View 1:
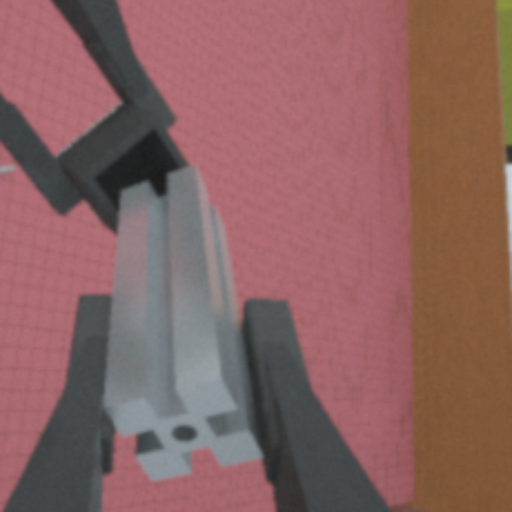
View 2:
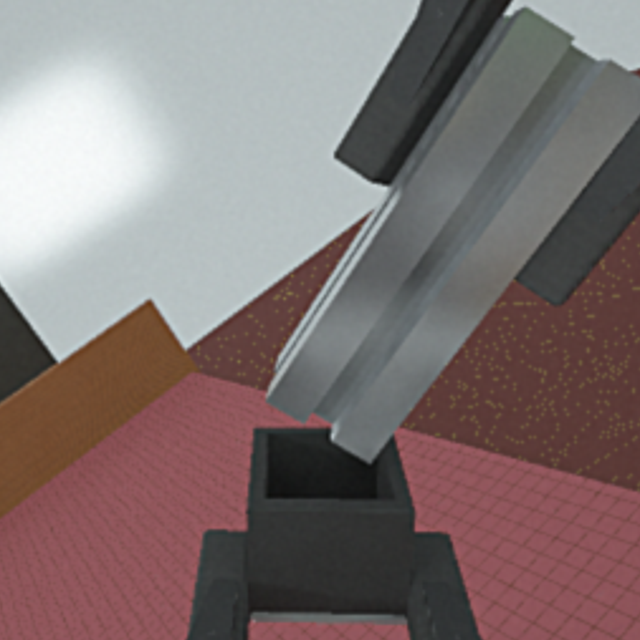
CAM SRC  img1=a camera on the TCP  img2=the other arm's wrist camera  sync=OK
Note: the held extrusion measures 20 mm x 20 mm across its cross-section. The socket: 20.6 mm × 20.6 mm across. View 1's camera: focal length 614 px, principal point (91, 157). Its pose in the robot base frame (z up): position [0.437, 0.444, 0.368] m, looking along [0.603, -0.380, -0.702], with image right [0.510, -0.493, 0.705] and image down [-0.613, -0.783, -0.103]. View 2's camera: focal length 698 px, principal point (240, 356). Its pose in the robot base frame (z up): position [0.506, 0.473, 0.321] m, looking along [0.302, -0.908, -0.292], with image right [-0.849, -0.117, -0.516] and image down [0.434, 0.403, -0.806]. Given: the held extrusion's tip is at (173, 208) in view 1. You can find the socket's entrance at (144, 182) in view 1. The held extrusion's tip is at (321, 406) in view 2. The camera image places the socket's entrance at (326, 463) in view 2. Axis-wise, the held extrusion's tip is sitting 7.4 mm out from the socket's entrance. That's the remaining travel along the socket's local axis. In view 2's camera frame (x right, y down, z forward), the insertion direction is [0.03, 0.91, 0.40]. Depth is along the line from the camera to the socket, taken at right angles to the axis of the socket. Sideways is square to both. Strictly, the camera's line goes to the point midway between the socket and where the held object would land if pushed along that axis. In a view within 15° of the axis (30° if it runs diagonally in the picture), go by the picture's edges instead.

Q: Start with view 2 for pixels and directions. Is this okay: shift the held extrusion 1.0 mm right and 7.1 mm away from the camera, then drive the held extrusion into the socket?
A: Not yet. That move goes the wrong way. Swing the held extrusion's back end 30.8° left, pivoting on its tip. Turn it 6.5° counterclockwise, as seen from its back end. Shift the held extrusion 1.0 mm right and 7.1 mm towards the camera. Then slide it straight in.
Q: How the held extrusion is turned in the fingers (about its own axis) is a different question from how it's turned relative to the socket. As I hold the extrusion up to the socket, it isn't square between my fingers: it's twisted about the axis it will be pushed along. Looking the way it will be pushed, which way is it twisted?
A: Counterclockwise
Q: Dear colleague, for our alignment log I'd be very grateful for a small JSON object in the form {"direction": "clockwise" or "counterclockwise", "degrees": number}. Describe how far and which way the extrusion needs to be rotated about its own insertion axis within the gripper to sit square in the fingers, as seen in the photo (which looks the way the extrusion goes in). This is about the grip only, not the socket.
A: {"direction": "clockwise", "degrees": 23.7}
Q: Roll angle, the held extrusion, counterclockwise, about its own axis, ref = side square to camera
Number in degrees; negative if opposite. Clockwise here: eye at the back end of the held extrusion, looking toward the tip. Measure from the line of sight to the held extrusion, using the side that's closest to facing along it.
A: 11.5
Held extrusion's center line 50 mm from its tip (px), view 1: (180, 359)
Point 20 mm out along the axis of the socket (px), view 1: (182, 203)
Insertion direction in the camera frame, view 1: [-0.36, -0.21, 0.91]
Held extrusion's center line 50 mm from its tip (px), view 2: (500, 151)
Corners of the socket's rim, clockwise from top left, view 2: (267, 433), (379, 433), (395, 500), (263, 498)
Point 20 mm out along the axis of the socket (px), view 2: (328, 357)
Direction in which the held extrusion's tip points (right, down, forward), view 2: [-0.48, 0.78, 0.40]
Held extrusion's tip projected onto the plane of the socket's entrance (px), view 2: (320, 442)
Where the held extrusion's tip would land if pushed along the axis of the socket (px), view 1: (159, 200)
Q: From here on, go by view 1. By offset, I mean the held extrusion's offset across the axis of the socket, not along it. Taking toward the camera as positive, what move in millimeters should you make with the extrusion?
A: 6.8 mm
